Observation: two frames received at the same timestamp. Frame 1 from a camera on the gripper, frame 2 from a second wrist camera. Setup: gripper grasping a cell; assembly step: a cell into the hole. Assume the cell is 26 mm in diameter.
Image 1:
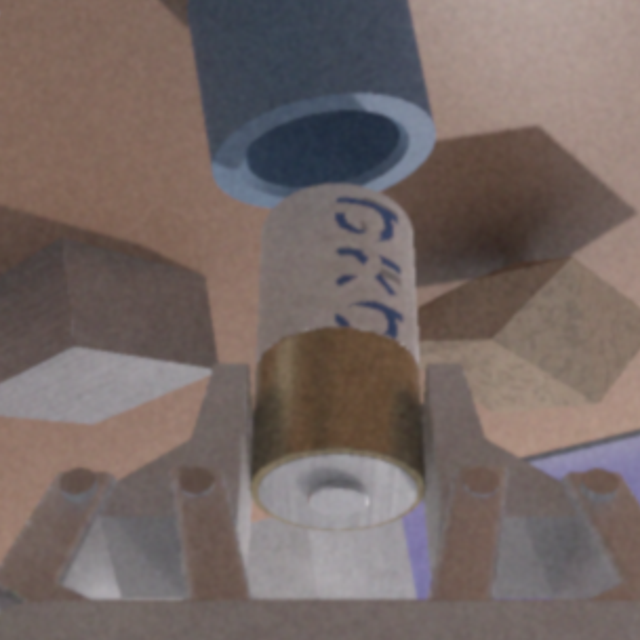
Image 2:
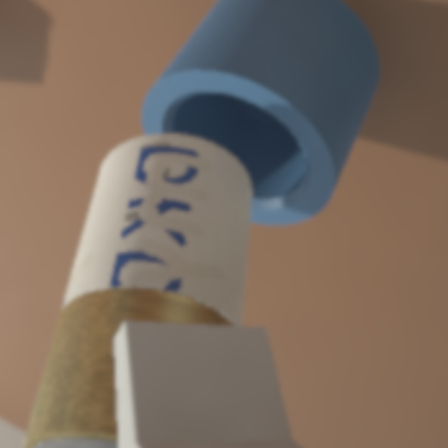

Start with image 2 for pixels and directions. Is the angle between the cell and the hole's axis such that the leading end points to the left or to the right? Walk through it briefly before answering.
Leading end at (175,186)
20 mm back along its center line: (158,284)
If it were straight, that would be at (114,277)
The difference has a component of 40.7 px to the right
At about 6.52 px/mm, that's 40.7 / 6.52 = 6.2 mm
Its tail end leans asin(6.2 / 20) = 18° that way, so its leading end points to the left
Answer: left

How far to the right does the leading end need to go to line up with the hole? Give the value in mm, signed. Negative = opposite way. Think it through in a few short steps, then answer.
Leading end at (175,186), hole at (234,154)
Gap along the axis ≈ 12.1 mm
Pushed straight in, it lands at (206,139)
Its miss has a component of 31.3 px to the left
Scale that way ≈ 5.54 px/mm
Offset = 31.3 / 5.54 = 5.6 mm
Answer: 5.6

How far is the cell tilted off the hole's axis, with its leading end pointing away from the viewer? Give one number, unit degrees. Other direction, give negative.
11
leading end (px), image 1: (336,237)
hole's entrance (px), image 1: (324,157)
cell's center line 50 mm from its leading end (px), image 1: (337,494)
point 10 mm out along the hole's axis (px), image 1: (334,211)
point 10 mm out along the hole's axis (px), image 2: (209,194)
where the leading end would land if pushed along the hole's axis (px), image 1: (325,173)
